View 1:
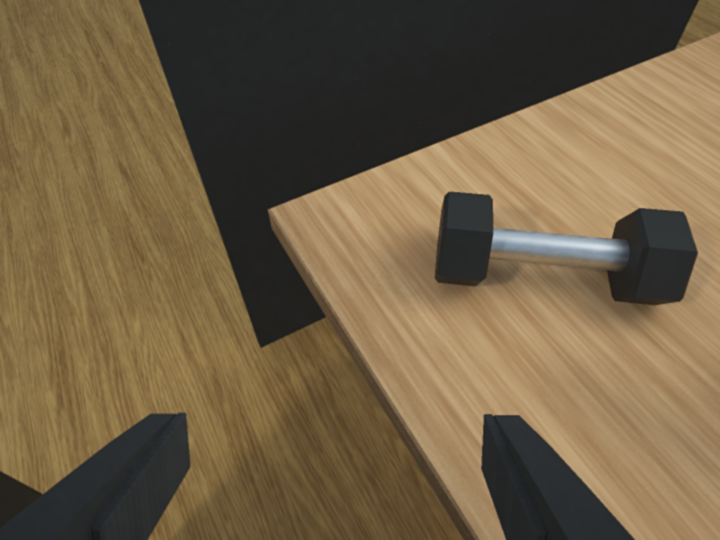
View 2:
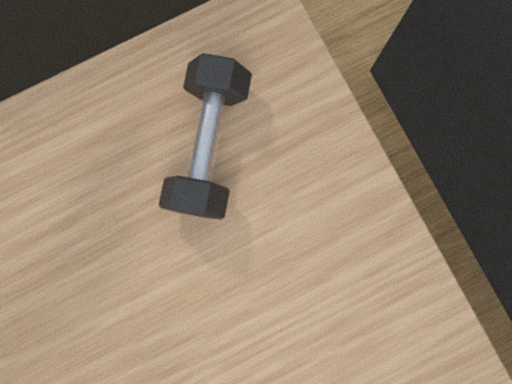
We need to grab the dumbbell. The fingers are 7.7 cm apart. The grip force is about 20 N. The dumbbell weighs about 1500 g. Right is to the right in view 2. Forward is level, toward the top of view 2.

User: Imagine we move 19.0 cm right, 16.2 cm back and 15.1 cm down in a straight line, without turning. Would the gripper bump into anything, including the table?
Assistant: Yes.
